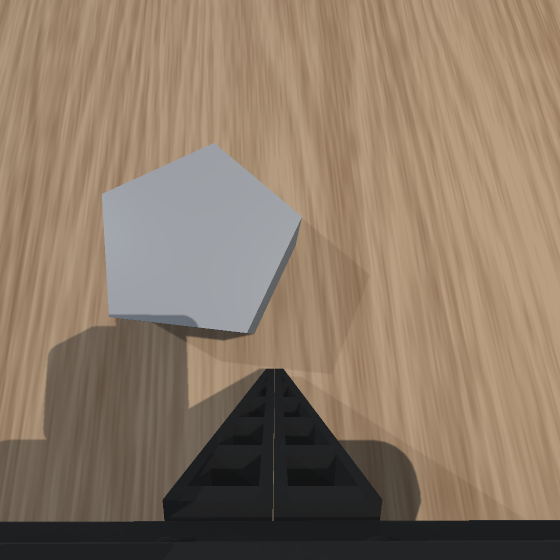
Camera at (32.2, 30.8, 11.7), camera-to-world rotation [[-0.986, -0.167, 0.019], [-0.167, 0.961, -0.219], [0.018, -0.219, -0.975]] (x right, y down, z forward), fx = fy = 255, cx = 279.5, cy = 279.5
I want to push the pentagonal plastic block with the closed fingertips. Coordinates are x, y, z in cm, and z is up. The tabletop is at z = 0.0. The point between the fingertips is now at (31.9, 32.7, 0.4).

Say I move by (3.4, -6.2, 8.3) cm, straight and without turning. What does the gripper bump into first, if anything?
The pentagonal plastic block

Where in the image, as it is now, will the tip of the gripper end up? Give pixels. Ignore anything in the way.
(127, 16)

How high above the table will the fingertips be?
8.7 cm
